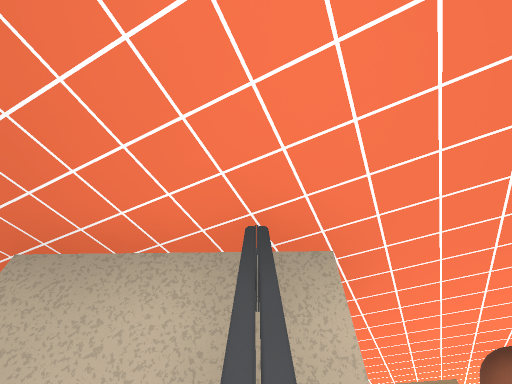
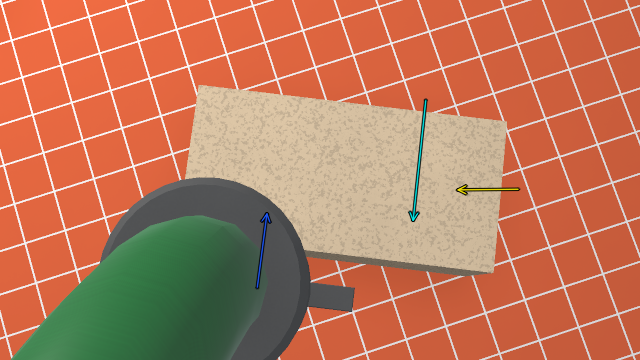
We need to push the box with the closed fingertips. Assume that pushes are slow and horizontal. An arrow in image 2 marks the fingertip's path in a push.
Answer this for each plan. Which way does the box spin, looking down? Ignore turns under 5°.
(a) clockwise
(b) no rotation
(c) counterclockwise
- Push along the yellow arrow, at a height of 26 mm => b
